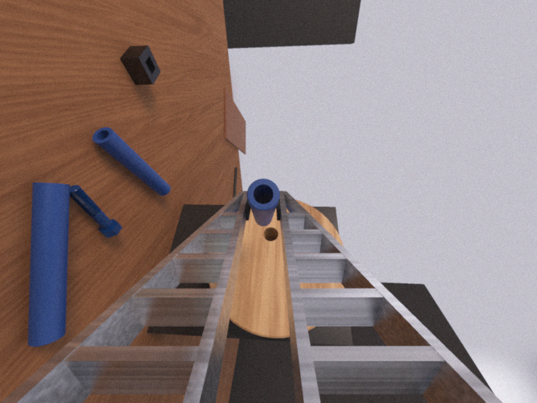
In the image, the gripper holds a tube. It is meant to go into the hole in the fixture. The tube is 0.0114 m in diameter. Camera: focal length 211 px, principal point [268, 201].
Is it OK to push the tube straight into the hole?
No. Swing the tube's tail end 19° to the far side, pivoting on its tip. Move the tube 3.7 mm right and 4.7 mm to the far side. Then slide it straight in.
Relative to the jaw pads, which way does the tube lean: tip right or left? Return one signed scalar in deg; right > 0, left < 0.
-1
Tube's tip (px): [263, 217]
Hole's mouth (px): [270, 234]
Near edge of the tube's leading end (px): [264, 226]
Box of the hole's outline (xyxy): [263, 227, 278, 241]
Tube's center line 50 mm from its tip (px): [263, 203]
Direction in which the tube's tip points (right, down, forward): [-0.02, 0.20, 0.98]
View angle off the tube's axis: 7°
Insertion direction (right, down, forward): [0.05, 0.50, 0.86]
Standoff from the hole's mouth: 43.0 mm
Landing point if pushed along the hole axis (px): [267, 240]
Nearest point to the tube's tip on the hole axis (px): [268, 210]
